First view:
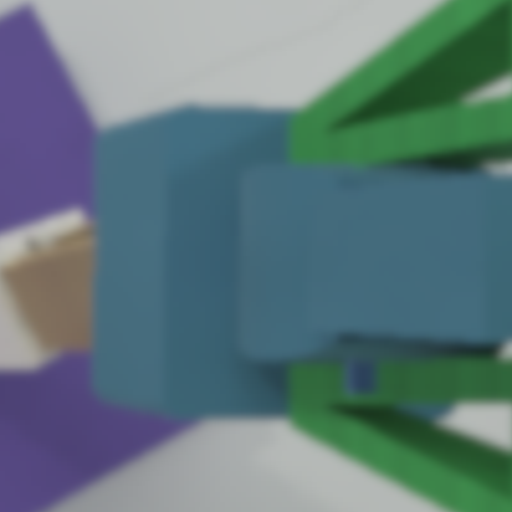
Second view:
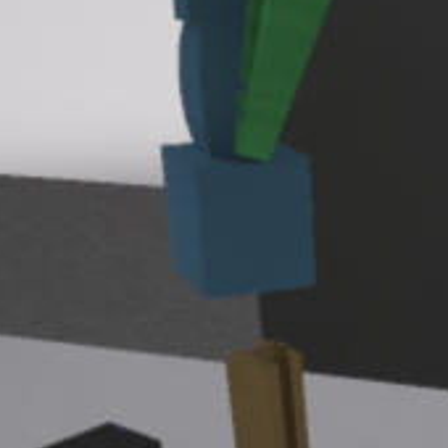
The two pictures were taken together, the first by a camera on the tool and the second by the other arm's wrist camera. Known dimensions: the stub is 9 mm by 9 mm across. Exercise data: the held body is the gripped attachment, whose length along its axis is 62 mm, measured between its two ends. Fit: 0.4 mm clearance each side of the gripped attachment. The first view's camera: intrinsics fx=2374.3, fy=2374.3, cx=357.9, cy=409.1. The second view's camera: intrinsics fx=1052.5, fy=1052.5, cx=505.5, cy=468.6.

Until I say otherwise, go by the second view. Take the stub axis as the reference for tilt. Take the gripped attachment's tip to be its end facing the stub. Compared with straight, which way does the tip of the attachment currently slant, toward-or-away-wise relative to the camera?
Away from the camera
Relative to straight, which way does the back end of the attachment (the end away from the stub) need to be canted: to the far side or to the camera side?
Far side
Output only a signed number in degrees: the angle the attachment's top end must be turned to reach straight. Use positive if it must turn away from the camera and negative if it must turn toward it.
1.6
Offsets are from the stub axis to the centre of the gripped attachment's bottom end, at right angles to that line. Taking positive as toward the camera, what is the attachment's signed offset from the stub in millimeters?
+2 mm
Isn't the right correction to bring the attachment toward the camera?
No
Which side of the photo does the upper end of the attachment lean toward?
The right.
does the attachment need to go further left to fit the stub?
no
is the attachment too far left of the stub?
yes
